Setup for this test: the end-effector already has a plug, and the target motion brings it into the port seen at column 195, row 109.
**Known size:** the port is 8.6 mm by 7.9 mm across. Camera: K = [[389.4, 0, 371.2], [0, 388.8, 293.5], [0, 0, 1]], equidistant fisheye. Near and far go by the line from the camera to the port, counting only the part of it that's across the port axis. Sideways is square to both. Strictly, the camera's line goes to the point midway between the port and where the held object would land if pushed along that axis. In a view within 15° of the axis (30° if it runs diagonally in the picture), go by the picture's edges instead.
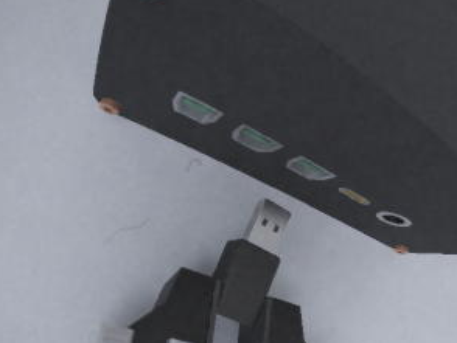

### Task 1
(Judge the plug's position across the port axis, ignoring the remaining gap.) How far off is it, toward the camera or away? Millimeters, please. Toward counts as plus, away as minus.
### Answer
-19.5 mm
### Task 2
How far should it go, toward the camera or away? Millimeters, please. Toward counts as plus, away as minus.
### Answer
+19.5 mm
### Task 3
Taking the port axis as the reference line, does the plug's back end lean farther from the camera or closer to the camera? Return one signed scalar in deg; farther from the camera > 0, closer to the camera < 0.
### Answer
-1.7
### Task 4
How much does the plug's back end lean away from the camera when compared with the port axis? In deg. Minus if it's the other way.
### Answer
-1.7
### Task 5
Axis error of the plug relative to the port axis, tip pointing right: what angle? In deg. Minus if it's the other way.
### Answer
5.3
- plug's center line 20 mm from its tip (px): (241, 278)
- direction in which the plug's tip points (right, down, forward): [0.33, -0.93, 0.18]
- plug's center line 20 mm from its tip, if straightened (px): (248, 281)
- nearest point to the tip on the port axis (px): (177, 145)
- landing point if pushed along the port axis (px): (283, 176)
